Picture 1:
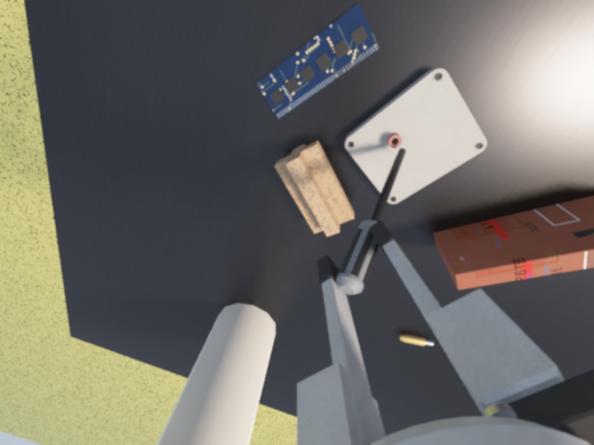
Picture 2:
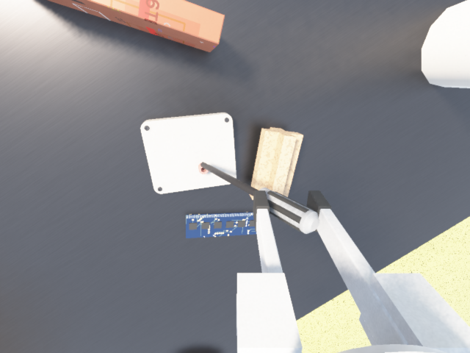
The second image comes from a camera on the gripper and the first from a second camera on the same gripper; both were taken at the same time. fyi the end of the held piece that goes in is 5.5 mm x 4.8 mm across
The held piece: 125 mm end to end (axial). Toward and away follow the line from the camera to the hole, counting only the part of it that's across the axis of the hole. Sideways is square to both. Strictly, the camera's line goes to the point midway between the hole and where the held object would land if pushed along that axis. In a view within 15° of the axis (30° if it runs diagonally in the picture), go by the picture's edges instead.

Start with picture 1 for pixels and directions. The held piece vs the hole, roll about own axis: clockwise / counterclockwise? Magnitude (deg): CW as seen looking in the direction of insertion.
Can't tell exactly from this view: probably between 33.0 deg clockwise and 0.0 deg. A closer look or another angle would help.
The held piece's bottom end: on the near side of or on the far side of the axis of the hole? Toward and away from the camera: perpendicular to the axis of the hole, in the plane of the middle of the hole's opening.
far side
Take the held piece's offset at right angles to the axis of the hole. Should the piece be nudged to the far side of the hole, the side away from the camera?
No
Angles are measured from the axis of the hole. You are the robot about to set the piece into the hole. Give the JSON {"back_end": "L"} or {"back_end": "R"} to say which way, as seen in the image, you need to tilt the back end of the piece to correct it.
{"back_end": "R"}
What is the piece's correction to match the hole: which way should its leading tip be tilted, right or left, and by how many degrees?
Left, 24.0 degrees
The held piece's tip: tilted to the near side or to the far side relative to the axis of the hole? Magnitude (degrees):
1.3 deg to the near side
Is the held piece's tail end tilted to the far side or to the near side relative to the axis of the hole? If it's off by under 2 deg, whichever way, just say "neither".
neither
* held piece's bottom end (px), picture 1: [402, 150]
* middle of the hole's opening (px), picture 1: [395, 141]
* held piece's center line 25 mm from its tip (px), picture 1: [394, 169]
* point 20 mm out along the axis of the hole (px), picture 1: [399, 149]
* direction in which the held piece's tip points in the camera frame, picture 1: [0.43, -0.67, 0.60]
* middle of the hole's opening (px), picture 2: [203, 169]
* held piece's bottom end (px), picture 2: [202, 164]
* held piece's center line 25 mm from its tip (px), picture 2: [216, 171]
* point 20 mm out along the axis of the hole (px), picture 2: [205, 177]
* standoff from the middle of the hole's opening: 5 mm
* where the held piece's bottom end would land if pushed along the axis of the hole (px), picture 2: [202, 162]
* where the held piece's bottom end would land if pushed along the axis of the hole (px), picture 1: [401, 148]
